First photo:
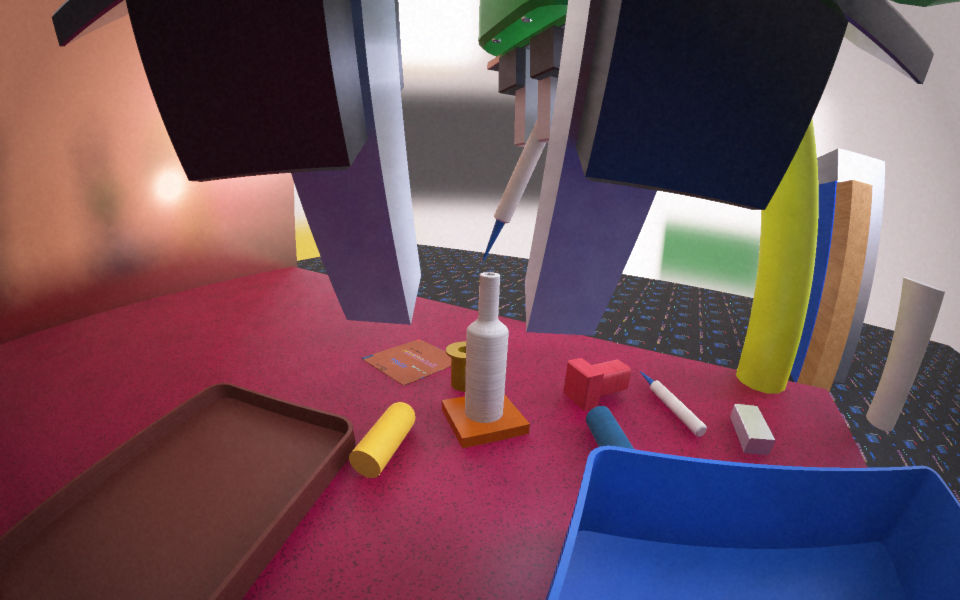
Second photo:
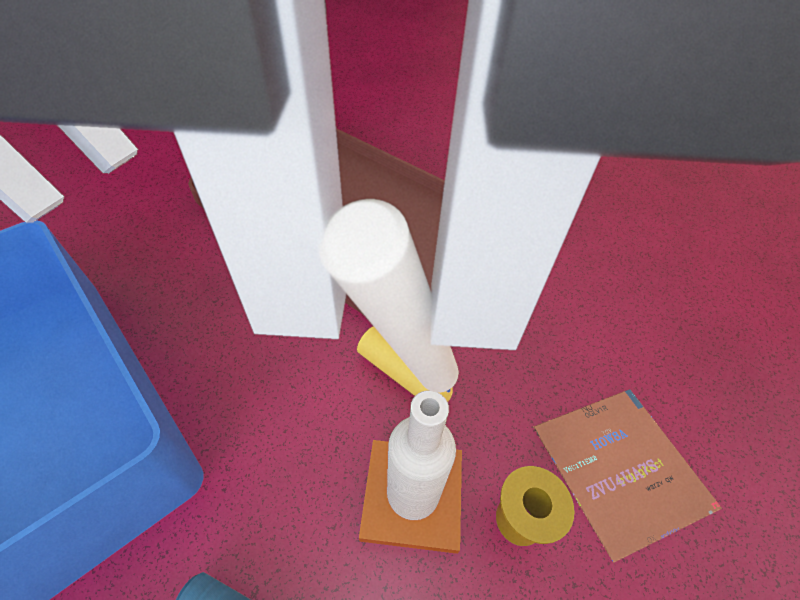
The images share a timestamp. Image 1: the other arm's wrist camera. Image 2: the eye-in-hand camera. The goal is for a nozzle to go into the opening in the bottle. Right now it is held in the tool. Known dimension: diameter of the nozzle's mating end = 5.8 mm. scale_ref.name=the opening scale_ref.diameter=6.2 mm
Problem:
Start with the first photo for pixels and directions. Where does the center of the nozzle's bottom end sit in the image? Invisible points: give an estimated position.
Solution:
(483, 260)
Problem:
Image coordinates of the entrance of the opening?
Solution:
(489, 274)
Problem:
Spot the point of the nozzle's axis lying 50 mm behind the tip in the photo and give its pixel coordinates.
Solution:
(518, 181)
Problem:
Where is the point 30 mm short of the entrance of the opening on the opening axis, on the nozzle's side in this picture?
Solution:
(492, 222)
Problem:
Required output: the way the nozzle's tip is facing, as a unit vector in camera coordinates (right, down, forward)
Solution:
[-0.39, 0.86, 0.33]
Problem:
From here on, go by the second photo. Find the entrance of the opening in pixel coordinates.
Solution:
(429, 407)
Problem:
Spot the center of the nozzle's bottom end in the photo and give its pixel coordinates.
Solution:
(448, 390)
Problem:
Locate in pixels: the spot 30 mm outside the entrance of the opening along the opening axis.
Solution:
(439, 356)
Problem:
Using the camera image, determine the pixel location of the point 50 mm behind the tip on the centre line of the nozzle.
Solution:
(424, 347)
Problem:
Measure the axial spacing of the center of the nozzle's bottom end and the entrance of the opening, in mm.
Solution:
7.4 mm
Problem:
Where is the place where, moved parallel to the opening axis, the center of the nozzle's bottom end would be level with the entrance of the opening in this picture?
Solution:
(445, 401)
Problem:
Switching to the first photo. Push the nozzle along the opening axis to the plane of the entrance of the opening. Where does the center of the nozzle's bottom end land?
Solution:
(482, 272)
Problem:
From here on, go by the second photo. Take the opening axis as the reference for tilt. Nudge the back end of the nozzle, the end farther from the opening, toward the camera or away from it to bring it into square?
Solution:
Away from it
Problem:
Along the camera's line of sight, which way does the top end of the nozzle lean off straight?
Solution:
Toward the camera
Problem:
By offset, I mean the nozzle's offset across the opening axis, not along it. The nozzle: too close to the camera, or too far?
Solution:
Too far
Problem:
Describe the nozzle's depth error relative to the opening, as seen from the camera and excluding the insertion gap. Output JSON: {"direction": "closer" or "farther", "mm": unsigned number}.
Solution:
{"direction": "farther", "mm": 3.2}
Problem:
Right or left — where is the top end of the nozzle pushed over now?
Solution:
It is pushed over to the left.
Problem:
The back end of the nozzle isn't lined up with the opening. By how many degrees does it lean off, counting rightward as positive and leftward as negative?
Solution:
-8°
